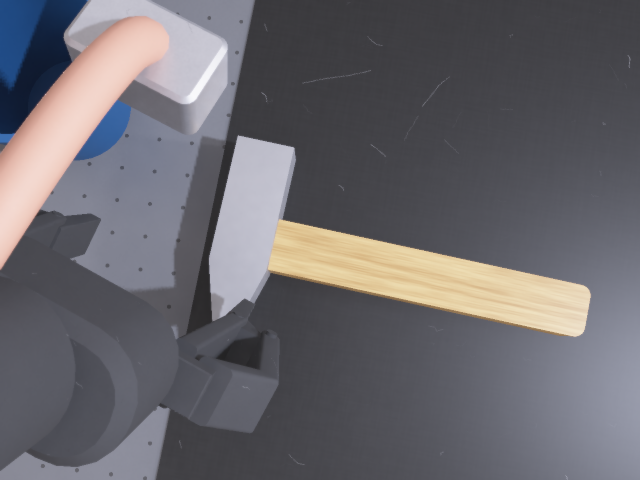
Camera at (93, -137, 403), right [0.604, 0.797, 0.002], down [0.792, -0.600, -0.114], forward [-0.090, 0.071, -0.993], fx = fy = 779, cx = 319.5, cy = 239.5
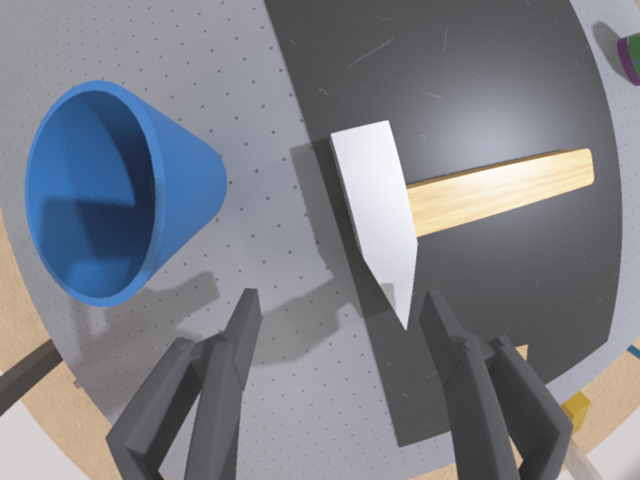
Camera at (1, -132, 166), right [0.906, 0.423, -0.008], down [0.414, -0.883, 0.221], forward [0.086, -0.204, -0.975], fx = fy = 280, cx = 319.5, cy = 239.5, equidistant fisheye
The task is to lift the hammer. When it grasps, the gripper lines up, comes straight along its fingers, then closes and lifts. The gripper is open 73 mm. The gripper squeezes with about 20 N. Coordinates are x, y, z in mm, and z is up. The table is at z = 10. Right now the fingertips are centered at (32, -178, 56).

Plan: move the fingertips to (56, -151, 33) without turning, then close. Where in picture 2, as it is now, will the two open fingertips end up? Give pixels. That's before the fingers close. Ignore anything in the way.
(333, 258) and (466, 259)

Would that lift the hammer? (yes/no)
yes
